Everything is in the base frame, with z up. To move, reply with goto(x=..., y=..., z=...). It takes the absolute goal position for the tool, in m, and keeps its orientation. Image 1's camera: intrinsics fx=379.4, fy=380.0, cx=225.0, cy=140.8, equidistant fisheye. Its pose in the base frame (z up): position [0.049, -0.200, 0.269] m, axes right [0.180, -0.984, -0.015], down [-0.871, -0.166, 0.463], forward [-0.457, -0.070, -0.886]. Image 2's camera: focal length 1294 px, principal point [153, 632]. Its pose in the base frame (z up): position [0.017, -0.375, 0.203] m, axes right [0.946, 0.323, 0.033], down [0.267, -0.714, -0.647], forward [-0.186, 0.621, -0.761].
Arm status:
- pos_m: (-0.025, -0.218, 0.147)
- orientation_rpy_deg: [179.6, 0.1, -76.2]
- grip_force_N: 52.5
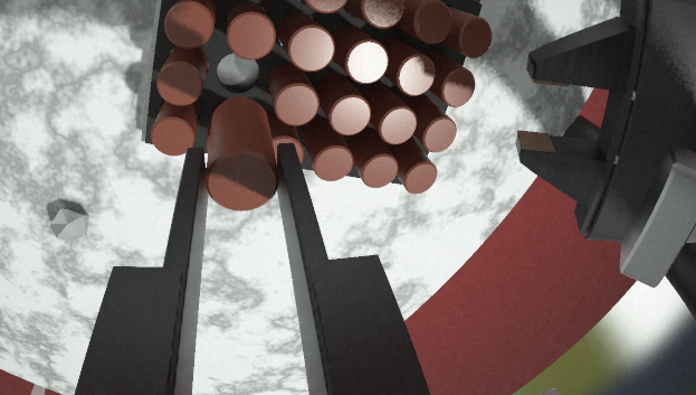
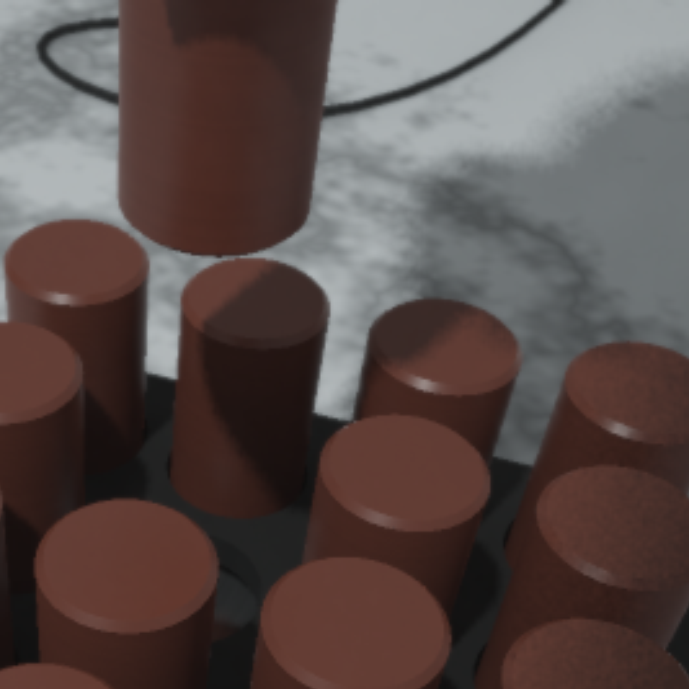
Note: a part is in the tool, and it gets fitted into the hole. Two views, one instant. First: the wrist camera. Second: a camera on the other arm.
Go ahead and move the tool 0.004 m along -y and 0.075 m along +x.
goto(x=0.050, y=-0.222, z=0.147)
